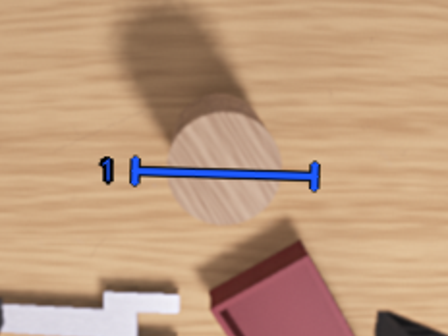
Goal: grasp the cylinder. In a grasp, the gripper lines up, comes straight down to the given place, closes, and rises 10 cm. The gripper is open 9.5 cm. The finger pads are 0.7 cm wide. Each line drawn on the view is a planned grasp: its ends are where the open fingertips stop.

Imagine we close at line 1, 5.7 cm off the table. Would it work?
Yes.
